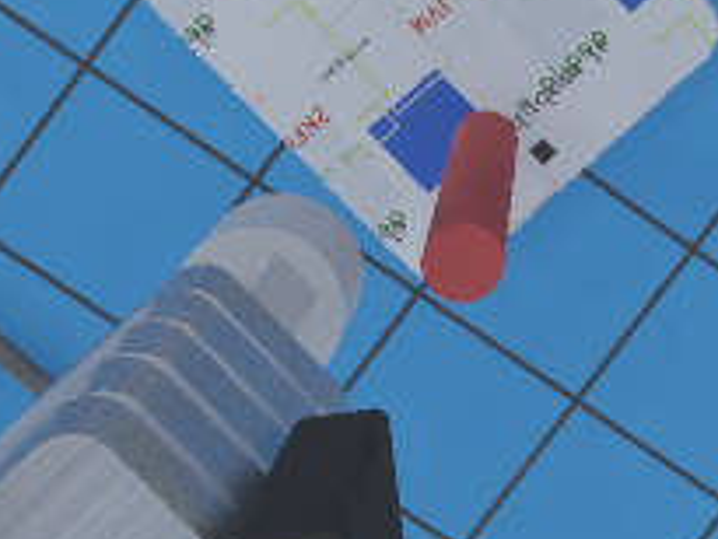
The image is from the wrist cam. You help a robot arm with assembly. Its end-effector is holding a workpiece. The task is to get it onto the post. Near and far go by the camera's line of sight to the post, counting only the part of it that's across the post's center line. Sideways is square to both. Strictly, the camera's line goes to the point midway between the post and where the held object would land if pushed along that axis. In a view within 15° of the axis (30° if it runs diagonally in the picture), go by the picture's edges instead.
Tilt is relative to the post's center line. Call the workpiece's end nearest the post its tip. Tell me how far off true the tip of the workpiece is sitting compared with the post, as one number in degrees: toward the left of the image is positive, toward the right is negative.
-2°
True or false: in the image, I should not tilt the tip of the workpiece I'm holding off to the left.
False
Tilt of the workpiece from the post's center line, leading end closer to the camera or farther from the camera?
Farther
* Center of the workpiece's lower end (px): (282, 272)
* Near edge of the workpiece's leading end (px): (309, 197)
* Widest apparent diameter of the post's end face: 84 px
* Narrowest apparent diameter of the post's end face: 80 px
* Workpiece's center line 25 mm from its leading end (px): (237, 340)
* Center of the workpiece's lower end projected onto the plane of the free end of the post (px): (289, 260)
